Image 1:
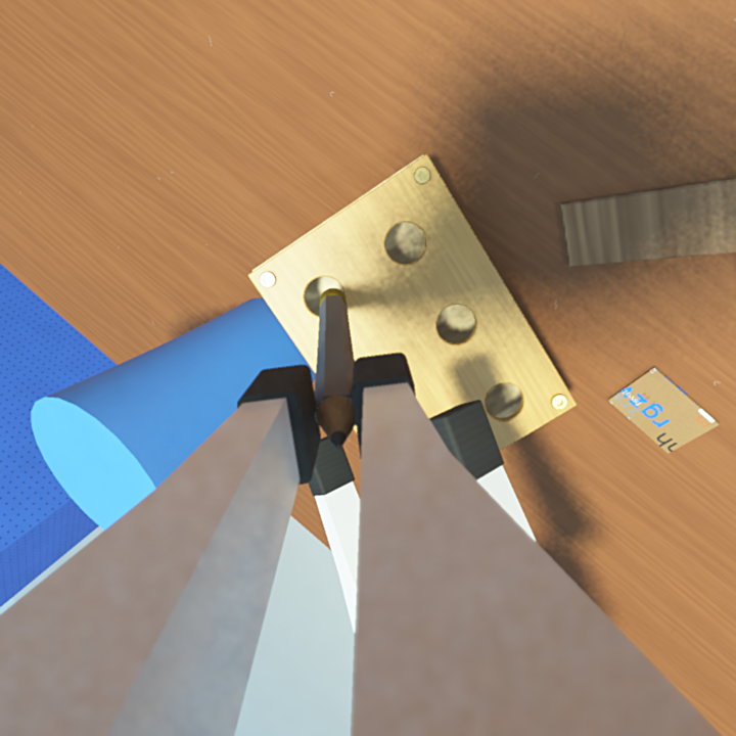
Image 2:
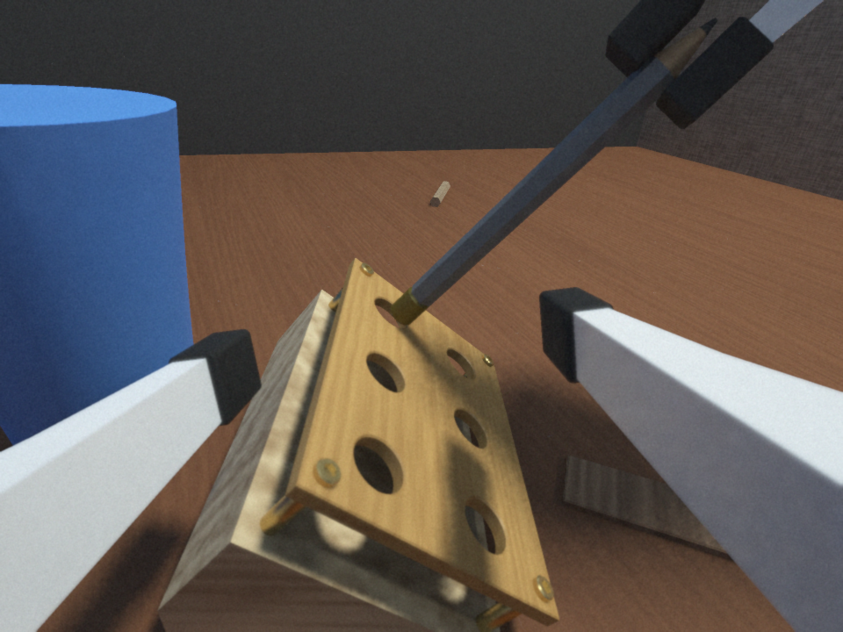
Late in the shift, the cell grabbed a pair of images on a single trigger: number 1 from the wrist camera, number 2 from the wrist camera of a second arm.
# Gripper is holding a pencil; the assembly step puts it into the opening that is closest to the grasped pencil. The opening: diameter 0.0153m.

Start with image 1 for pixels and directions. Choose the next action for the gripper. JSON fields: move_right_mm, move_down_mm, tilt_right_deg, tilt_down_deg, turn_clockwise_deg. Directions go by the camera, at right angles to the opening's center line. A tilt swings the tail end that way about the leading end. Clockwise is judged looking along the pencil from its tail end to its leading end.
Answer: {"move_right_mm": -3.4, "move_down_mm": -0.9, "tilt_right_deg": -4, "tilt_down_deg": -6, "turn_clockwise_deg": 0}
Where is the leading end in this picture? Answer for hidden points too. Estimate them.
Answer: (333, 300)
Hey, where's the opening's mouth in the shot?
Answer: (324, 297)
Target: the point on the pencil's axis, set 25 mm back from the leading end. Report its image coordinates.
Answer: (333, 316)
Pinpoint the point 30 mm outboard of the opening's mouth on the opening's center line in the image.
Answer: (317, 306)
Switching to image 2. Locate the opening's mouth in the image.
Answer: (391, 312)
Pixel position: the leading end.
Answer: (399, 316)
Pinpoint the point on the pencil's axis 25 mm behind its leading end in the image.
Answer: (445, 273)
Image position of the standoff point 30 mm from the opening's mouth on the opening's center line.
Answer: (445, 255)
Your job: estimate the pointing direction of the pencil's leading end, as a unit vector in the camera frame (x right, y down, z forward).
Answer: [-0.65, 0.59, 0.48]
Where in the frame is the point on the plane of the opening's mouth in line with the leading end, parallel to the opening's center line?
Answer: (396, 319)
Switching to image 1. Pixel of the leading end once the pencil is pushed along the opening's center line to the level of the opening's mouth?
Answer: (333, 299)
